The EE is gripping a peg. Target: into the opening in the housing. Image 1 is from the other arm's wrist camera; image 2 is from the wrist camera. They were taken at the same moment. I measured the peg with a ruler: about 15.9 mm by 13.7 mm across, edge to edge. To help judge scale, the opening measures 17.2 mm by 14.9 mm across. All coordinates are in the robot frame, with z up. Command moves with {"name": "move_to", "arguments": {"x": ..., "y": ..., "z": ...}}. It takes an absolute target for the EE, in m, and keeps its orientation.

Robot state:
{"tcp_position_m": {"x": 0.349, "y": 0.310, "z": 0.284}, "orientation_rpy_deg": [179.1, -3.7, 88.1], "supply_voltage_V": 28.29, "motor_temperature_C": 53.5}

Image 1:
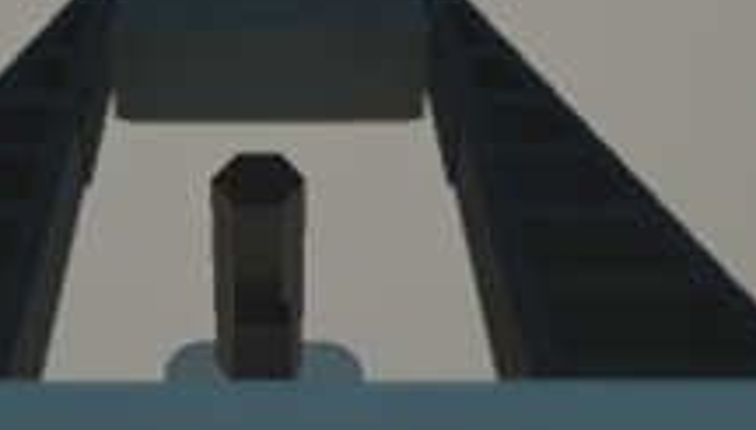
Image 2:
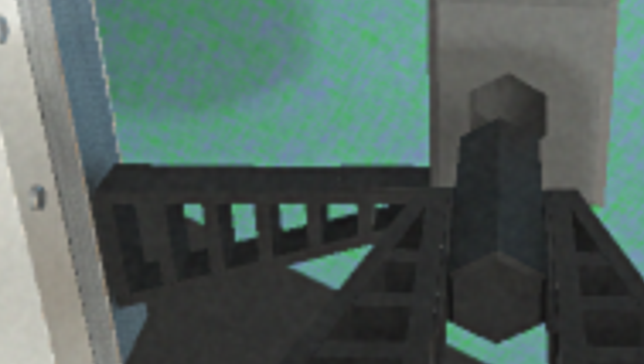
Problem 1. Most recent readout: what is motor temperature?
53.5 C

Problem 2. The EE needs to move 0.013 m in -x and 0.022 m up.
{"name": "move_to", "arguments": {"x": 0.336, "y": 0.310, "z": 0.306}}
